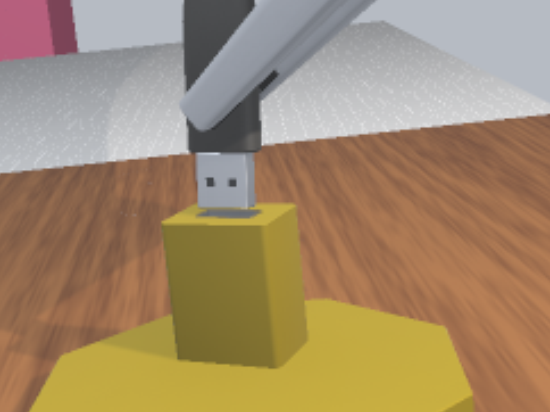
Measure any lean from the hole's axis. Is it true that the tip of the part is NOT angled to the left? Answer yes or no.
no

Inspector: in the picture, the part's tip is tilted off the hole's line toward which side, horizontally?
Left

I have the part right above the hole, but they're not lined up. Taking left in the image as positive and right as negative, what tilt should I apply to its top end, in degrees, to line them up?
4°

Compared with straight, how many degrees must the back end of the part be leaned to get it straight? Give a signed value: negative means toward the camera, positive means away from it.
-7°

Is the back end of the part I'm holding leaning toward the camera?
No.
